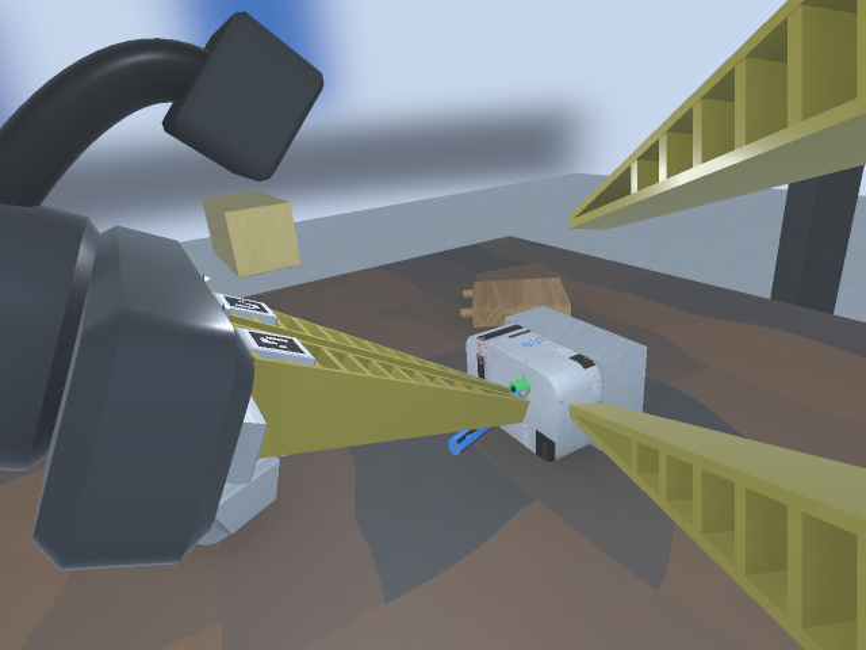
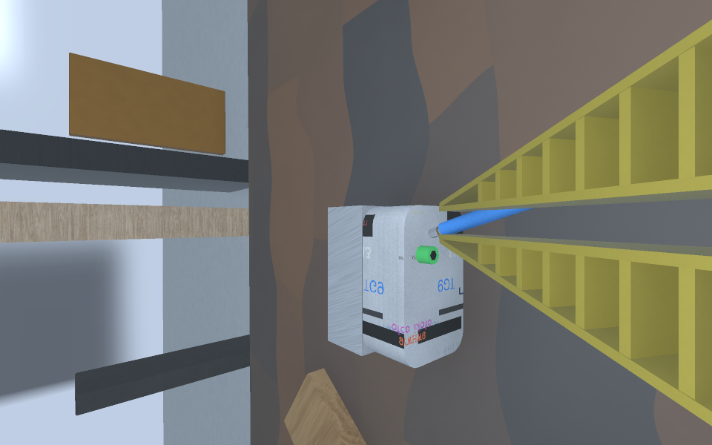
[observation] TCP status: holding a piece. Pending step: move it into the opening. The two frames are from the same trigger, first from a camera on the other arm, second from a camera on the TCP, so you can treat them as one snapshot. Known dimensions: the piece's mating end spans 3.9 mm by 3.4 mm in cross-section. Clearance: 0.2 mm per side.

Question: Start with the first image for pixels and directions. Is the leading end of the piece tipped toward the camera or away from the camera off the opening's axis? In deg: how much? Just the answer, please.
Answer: away, 13°

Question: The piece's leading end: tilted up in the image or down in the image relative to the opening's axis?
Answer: up

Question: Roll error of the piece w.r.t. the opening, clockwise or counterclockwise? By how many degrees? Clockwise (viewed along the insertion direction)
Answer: Can't tell exactly from this view: probably between 17° clockwise and 13° counterclockwise. A closer look or another angle would help.

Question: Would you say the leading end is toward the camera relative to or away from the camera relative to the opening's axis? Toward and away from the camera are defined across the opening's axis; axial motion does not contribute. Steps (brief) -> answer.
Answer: The first image: leading end at (524, 392), opening at (513, 390)
The second image: leading end at (430, 234), opening at (433, 255)
Let g be the gap along the axis, d the offset away from the first image's camera, and s the offset downward in the first image
s ≈ 2.5 mm
In the first image it looks -3.8 mm out along the axis: 0.85 g + 0.52 d = -3.8
In the second image it looks -8.3 mm across the axis (down is positive): 0.74 d - 0.68 s = -8.3
Solving: g = 1.0 mm, d = -8.9 mm
=> toward
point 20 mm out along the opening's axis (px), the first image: (475, 405)
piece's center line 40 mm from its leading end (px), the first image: (463, 440)
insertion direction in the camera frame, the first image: [0.86, -0.25, 0.44]
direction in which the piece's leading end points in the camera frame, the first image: [0.68, -0.34, 0.65]
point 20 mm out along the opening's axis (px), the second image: (479, 259)
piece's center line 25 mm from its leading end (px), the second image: (489, 213)
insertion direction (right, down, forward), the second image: [-0.64, 0.00, 0.76]
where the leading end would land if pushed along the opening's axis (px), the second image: (428, 233)
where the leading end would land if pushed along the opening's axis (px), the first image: (526, 391)

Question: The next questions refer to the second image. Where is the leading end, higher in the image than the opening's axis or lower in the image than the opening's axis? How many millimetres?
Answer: higher, 8.4 mm
